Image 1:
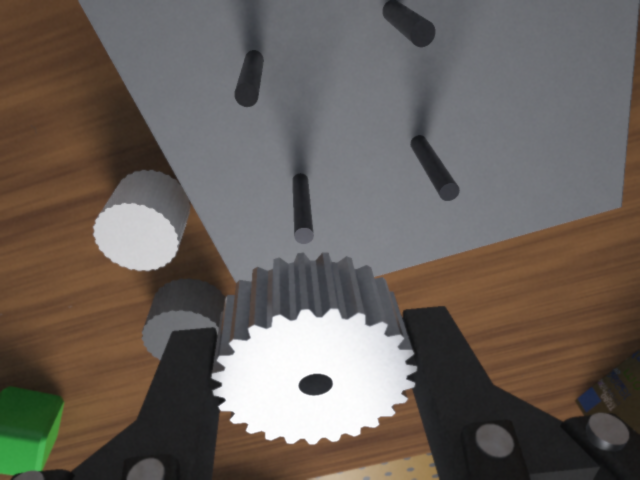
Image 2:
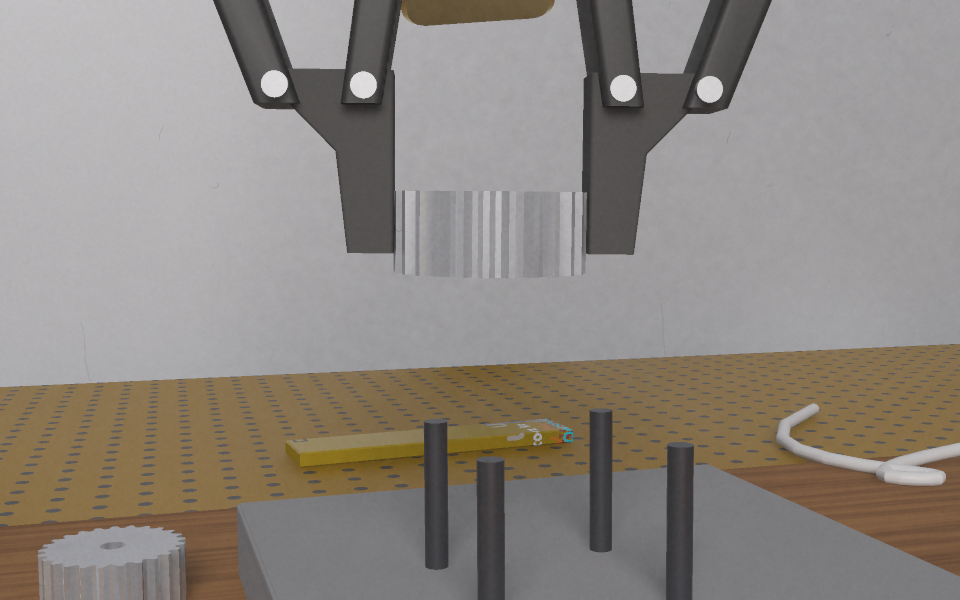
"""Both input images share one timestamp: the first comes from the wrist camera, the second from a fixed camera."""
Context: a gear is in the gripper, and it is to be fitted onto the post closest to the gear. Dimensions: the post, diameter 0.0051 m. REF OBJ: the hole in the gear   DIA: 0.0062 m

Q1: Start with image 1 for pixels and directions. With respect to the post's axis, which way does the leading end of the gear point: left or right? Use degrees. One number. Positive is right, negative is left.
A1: -1
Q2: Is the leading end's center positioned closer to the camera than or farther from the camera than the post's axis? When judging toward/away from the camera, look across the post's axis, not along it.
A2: Closer
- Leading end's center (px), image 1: [310, 323]
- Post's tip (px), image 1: [304, 236]
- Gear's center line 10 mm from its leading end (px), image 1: [313, 364]
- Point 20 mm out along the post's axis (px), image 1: [307, 285]
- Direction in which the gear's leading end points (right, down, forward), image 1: [-0.08, -0.57, 0.82]
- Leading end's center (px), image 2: [489, 271]
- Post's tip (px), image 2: [490, 459]
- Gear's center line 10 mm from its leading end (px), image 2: [490, 216]
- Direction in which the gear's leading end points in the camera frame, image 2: [-0.01, 1.00, 0.09]
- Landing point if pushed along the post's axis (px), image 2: [490, 456]
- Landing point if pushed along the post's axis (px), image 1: [303, 229]
